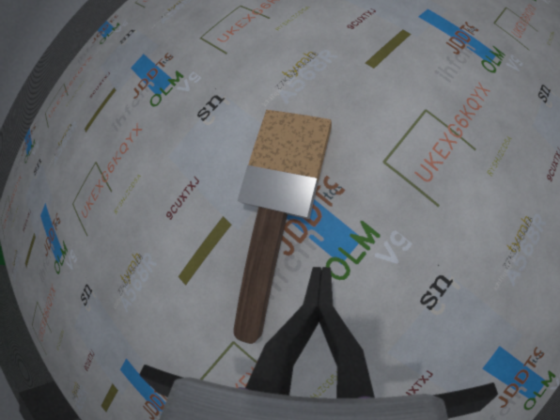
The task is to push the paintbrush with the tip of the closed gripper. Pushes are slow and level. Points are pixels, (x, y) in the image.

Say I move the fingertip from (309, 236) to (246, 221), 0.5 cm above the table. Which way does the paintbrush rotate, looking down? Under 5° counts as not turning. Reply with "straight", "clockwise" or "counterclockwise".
clockwise
